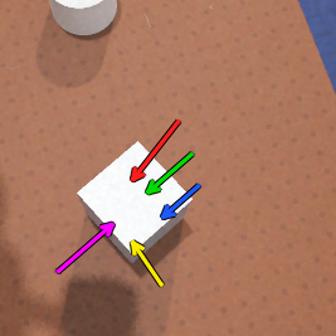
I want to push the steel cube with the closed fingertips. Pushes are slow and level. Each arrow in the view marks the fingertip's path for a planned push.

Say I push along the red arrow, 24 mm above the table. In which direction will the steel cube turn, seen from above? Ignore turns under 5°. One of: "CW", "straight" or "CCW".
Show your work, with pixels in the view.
The push goes from [178, 121] to [132, 179].
In the view, it goes mostly down.
The center of mass is at [134, 206].
The push's line passes left of the center of mass.
Pushing down, left of the center of mass, turns it counterclockwise.
Answer: CCW
